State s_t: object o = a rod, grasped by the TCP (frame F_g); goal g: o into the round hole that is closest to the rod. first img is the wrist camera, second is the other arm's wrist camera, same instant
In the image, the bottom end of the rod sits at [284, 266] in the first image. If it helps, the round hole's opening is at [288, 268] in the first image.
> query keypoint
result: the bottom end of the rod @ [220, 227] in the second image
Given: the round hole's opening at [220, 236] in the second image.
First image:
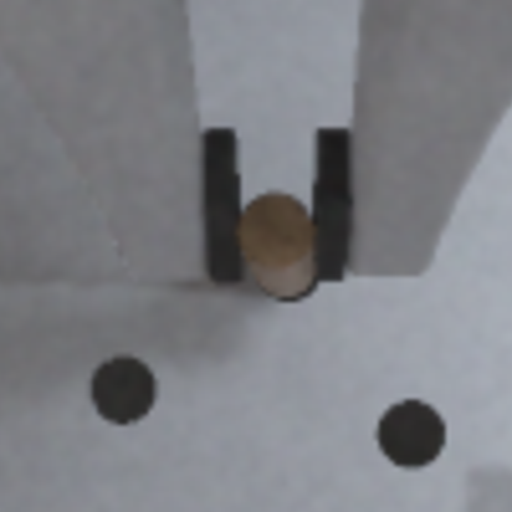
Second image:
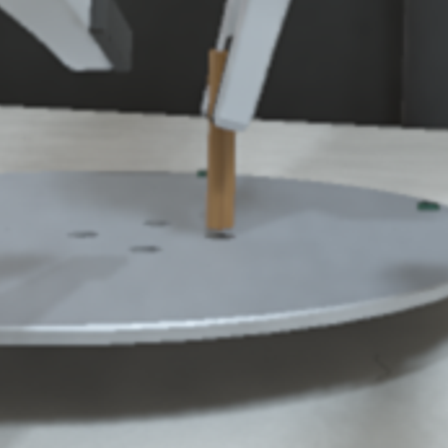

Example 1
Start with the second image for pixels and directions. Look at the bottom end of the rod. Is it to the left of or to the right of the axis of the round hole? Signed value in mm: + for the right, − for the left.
-0.1
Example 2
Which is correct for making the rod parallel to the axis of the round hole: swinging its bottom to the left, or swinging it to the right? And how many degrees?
Left, 0.3 deg
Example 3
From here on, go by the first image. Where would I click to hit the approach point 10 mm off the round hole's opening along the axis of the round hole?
[287, 257]
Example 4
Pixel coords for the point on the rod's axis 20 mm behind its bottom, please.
[279, 245]
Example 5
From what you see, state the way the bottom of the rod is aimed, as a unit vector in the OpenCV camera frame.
[0.04, 0.08, 1.00]
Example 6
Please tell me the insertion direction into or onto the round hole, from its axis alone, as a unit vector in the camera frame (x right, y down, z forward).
[0.02, 0.09, 1.00]
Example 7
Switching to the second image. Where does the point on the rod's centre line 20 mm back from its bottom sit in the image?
[222, 113]
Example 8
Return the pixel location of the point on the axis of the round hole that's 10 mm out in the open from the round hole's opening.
[221, 179]
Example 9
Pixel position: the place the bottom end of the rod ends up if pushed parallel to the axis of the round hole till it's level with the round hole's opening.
[219, 236]
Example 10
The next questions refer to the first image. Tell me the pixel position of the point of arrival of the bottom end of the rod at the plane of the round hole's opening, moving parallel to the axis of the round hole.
[285, 268]
